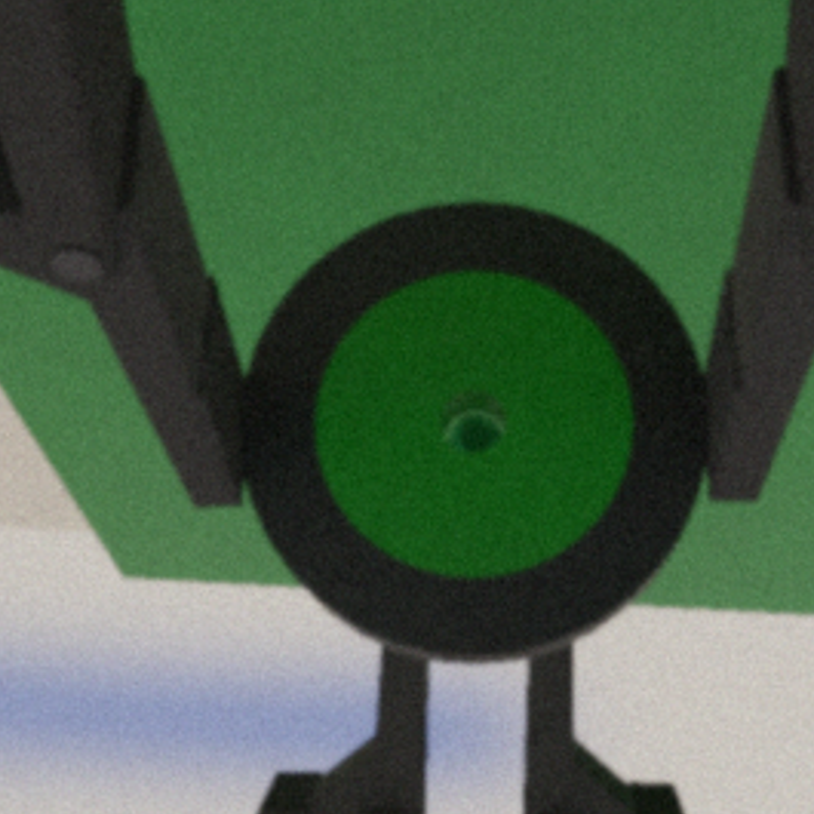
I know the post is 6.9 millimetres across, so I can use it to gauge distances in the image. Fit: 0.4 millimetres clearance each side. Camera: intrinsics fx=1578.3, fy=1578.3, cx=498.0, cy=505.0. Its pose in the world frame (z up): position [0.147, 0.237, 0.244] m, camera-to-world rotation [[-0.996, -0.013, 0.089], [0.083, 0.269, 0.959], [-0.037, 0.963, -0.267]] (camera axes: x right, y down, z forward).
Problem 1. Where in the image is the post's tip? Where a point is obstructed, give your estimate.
[475, 437]
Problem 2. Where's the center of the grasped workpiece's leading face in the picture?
[475, 441]
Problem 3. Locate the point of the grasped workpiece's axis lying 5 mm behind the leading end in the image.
[474, 430]
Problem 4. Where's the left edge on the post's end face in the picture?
[459, 438]
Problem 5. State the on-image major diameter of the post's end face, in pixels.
33 px
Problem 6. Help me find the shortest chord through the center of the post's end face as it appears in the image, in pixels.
32 px
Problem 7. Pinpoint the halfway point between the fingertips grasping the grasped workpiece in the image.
[475, 447]
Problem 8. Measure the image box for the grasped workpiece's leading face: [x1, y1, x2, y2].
[253, 233, 699, 663]
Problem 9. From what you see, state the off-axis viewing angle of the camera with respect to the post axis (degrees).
15°
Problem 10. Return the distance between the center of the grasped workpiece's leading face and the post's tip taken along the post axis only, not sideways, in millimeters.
2.7 mm
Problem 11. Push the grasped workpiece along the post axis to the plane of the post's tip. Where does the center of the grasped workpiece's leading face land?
[476, 447]
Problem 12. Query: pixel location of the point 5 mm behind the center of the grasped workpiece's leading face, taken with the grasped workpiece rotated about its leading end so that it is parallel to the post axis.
[474, 430]
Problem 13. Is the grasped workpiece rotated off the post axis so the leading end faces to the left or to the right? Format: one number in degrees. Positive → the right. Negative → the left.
0
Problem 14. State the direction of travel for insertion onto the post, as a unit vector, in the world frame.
[0.07, 1.00, -0.05]
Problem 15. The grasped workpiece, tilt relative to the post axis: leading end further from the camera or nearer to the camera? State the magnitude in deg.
0°
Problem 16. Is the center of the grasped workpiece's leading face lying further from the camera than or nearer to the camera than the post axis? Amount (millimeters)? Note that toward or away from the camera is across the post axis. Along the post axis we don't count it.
Nearer, 1.3 mm
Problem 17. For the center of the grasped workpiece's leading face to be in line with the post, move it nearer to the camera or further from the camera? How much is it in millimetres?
Further, 1.3 mm
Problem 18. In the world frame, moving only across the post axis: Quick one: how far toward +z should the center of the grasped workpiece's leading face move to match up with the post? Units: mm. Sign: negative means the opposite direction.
-1.3
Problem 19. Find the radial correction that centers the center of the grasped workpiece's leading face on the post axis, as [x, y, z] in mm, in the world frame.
[0.1, -0.1, -1.3]
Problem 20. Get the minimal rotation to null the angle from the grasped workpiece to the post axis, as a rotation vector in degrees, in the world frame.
[0, 0, 0]
